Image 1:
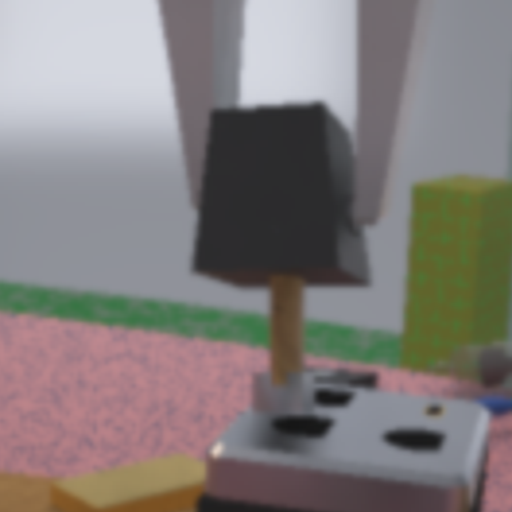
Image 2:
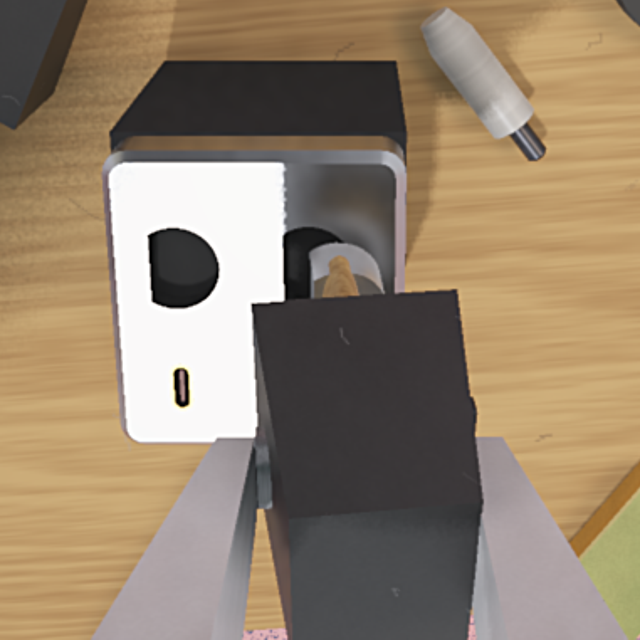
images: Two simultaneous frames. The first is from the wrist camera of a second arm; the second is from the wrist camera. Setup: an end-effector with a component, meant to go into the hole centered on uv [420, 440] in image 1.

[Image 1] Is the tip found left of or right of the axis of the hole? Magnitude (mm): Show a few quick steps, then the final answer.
Tip at [288, 412], hole at [420, 440]
Gap along the axis ≈ 2.2 mm
Pushed straight in, it lands at [287, 422]
Its miss has a component of 134.1 px left
Scale that way ≈ 4.57 px/mm
Offset = 134.1 / 4.57 = 29.3 mm
=> left, 29.3 mm

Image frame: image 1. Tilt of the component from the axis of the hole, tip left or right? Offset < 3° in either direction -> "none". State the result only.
right

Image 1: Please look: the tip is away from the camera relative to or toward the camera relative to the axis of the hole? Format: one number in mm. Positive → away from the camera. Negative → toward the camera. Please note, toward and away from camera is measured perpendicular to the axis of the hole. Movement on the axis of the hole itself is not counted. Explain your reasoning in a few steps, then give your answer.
Image 1: tip at [288, 412], hole at [420, 440]
Image 2: tip at [335, 276], hole at [175, 268]
Let g be the gap along the axis, d the offset away from image 1's camera, and s the offset to the right in image 1
s ≈ -29.4 mm
In image 1 it looks 3.2 mm out along the axis: 0.96 g + 0.29 d + 0.02 s = 3.2
In image 2 it looks -8.9 mm out along the axis: 0.44 g + 0.76 d + 0.48 s = -8.9
Solving: g = 2.3 mm, d = 5.5 mm
=> 5.5

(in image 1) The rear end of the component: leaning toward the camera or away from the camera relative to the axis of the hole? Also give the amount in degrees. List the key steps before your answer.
If it were straight, the component would be seen about 74° from end-on
It's seen about 89° from end-on
Its rear end leans 89 - 74 = 15° away from the camera, so its tip points toward the camera
=> away, 15°
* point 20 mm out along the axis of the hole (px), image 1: [428, 349]
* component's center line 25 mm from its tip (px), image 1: [287, 299]
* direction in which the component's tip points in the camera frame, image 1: [0.01, 0.99, 0.10]
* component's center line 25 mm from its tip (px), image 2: [350, 372]
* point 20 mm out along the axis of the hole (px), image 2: [155, 318]
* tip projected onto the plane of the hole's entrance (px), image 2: [335, 271]
